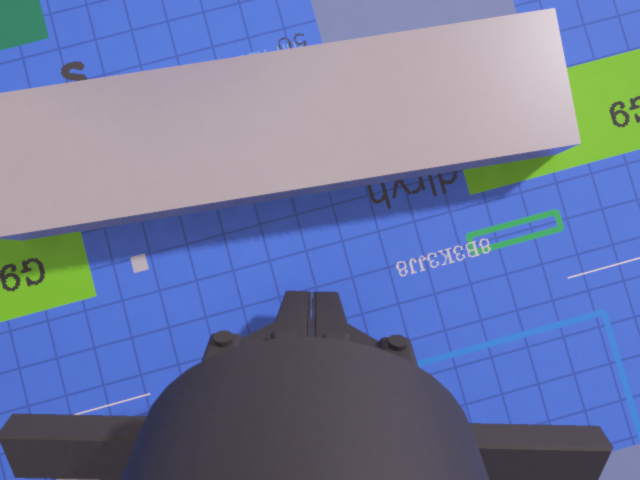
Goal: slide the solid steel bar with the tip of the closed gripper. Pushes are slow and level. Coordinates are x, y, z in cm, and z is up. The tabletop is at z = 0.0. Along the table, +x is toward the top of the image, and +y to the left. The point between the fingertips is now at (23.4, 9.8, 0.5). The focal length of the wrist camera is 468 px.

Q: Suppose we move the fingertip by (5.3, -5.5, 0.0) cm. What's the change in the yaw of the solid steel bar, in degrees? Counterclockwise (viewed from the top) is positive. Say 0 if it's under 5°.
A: 8
